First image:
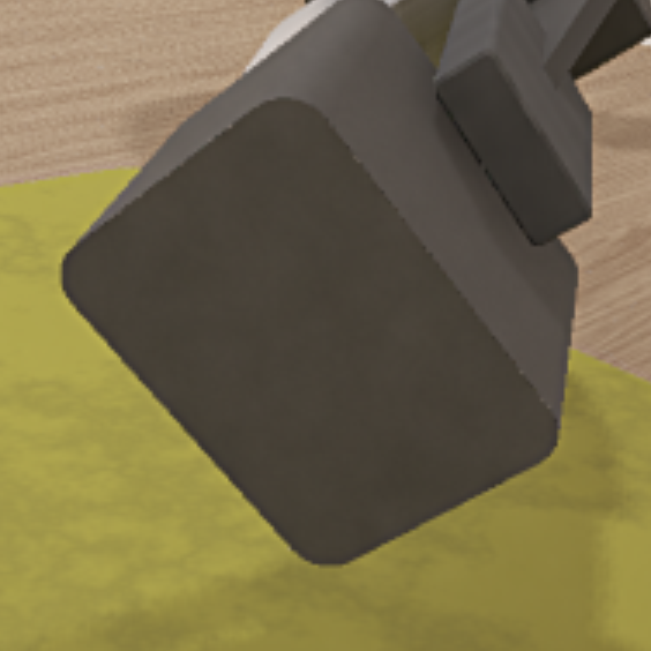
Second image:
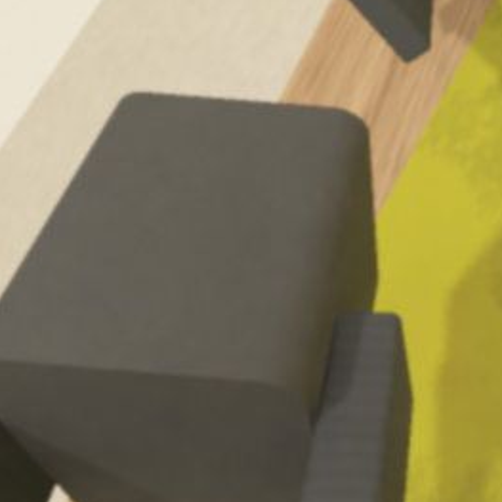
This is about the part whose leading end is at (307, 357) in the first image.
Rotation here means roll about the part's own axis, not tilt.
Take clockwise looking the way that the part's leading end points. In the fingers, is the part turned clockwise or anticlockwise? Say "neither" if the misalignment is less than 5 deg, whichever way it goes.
neither
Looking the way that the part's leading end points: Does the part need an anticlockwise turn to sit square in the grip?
Yes
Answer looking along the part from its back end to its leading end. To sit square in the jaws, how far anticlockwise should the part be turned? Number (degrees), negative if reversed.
4
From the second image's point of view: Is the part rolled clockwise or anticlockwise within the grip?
Clockwise
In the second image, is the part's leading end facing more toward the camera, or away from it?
Away
